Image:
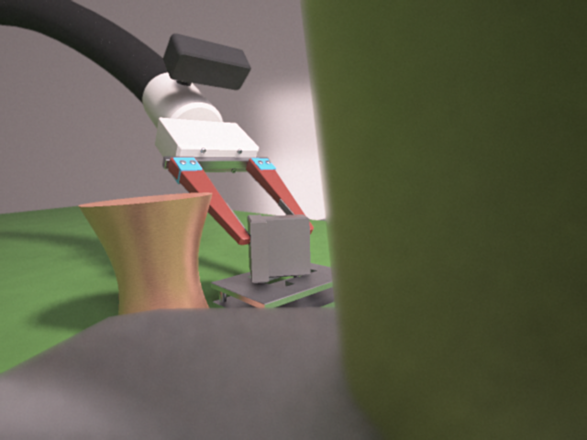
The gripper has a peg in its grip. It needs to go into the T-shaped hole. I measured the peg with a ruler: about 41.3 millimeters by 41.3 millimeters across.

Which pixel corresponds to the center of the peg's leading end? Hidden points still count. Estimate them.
(279, 273)
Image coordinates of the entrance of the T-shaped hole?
(286, 275)
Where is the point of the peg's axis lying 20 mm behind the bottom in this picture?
(278, 246)
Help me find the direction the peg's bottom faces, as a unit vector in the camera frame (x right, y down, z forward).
[0.02, 0.99, 0.13]
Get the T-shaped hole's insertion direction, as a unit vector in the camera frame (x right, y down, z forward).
[0.08, 0.99, 0.14]
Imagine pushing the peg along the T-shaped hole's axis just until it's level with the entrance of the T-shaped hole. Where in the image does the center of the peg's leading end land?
(279, 275)
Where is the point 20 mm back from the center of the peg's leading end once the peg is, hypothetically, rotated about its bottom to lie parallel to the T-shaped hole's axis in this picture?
(277, 246)
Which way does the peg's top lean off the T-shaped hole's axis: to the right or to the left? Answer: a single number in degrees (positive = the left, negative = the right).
-3.0
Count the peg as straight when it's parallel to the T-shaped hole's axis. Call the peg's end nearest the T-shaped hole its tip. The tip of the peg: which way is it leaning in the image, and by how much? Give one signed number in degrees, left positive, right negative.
3.0°
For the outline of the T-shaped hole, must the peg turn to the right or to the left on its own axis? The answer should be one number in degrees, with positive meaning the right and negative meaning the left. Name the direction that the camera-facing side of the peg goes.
29.7
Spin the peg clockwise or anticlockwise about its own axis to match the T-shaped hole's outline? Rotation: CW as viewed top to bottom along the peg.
Anticlockwise
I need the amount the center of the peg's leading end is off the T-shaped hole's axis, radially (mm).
5.1 mm
